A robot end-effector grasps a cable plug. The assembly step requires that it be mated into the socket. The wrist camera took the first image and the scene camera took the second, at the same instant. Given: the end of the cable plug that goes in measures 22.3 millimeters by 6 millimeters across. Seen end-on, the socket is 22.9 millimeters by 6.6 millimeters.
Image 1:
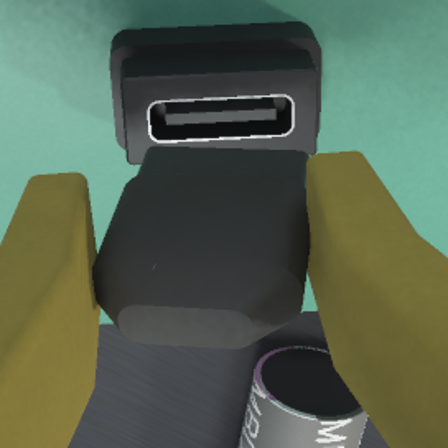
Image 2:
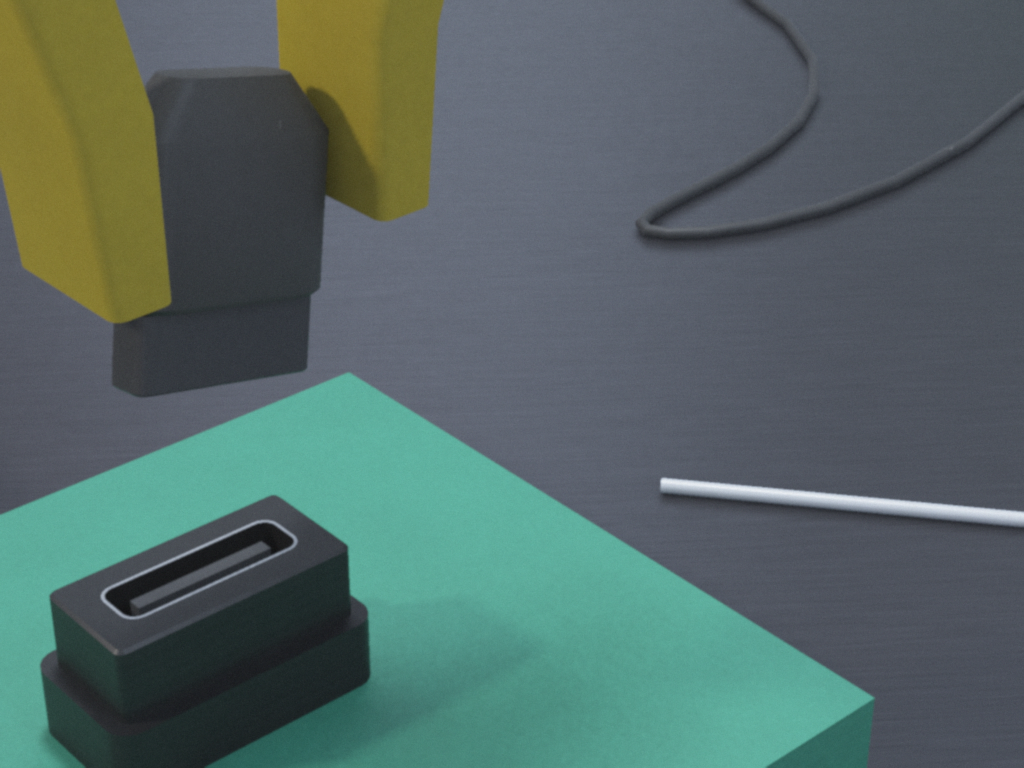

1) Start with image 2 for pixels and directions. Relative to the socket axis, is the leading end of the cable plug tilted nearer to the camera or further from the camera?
Nearer
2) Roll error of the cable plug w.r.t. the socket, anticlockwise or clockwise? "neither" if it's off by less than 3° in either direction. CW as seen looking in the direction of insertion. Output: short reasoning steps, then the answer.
Across its leading end, its midline runs from [122, 392] to [295, 364]
Matched to the socket, that would run from [120, 391] to [297, 364]
So it's rolled about 1° anticlockwise
=> neither
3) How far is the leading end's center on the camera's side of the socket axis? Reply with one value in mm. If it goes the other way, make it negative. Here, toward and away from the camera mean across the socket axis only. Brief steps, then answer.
Image 2: leading end at [211, 377], socket at [201, 568]
Image 1: leading end at [227, 166], socket at [221, 118]
Let g be the gap along the axis, d the offset away from image 2's camera, and s the offset to the right in image 2
s ≈ 2.8 mm
In image 2 it looks 20.0 mm out along the axis: 0.82 g + 0.57 d = 20.0
In image 1 it looks -0.2 mm across the axis (right is positive): -0.63 d - 0.78 s = -0.2
Solving: g = 26.6 mm, d = -3.1 mm
=> 3.1
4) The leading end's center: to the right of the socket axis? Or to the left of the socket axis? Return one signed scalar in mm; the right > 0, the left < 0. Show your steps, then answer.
Leading end at [211, 377], socket at [201, 568]
Gap along the axis ≈ 26.5 mm
Pushed straight in, it lands at [227, 581]
Its miss has a component of 25.5 px to the right
Scale that way ≈ 8.95 px/mm
Offset = 25.5 / 8.95 = 2.8 mm
=> 2.8
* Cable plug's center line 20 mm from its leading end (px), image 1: [203, 257]
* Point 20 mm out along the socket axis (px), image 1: [230, 172]
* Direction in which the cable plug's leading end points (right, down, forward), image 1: [0.14, -0.60, 0.78]
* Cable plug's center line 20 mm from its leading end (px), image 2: [219, 192]
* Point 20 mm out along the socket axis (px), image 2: [188, 417]
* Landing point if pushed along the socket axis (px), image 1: [215, 94]
